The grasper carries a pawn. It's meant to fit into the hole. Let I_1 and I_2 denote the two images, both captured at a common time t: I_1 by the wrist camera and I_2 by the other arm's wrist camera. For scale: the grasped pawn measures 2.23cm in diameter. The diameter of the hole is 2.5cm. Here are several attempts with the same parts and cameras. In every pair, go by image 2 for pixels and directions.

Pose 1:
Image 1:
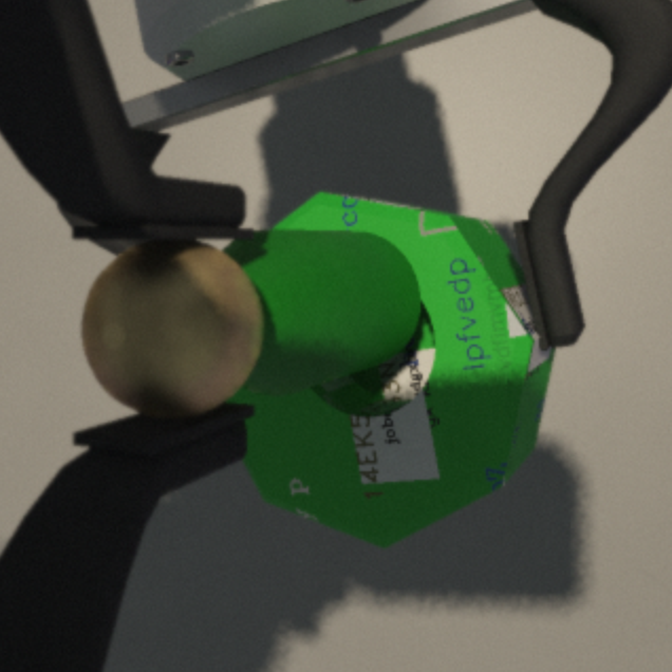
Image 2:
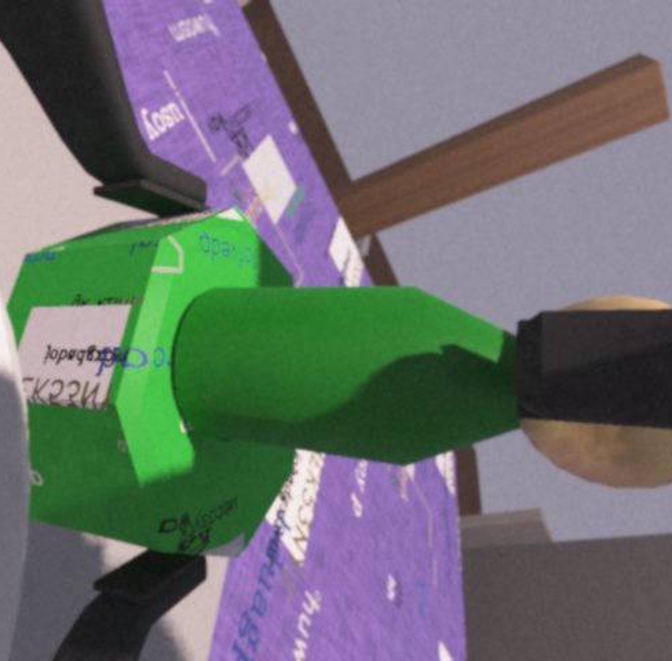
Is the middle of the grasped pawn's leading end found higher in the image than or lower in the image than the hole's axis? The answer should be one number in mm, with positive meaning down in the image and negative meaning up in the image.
-0.4
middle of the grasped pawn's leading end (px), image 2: [215, 361]

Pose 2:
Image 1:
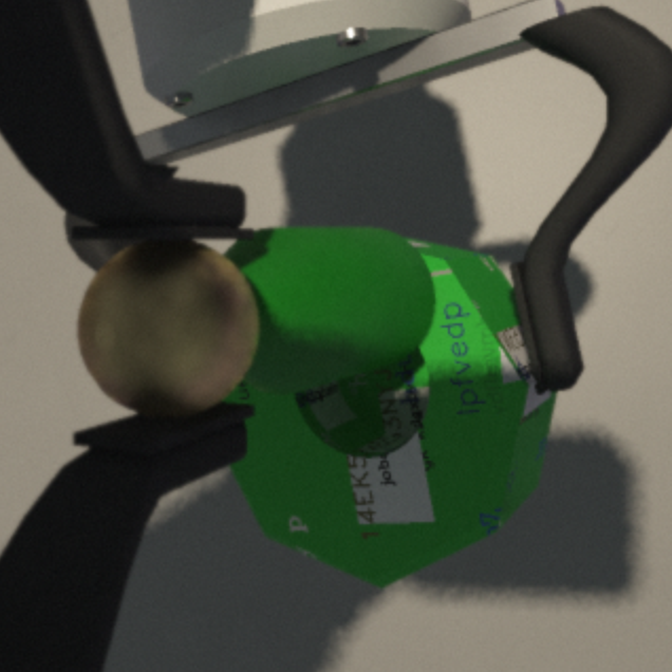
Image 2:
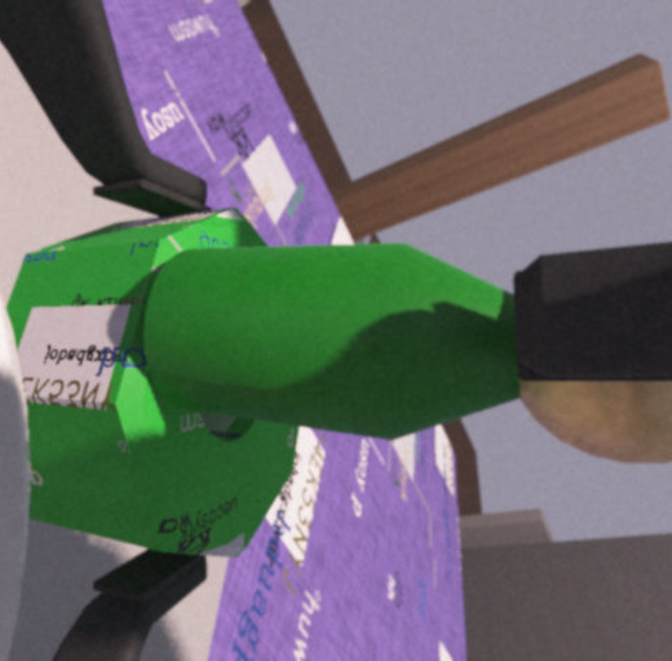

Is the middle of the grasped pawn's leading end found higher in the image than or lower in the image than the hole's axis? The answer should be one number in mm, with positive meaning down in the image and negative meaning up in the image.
-5.1
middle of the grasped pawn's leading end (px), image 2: [192, 329]

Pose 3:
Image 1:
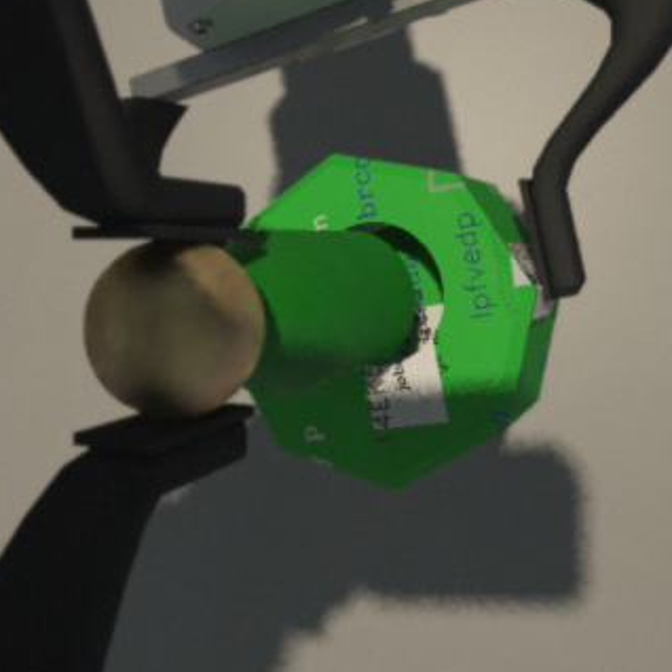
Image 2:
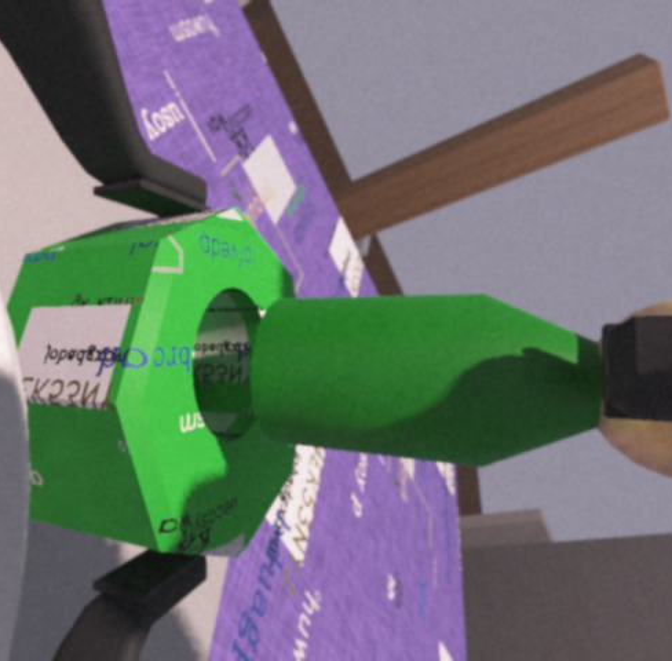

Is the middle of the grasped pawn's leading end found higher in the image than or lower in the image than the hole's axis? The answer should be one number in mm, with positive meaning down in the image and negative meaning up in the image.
0.7
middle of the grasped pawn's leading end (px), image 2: [281, 369]
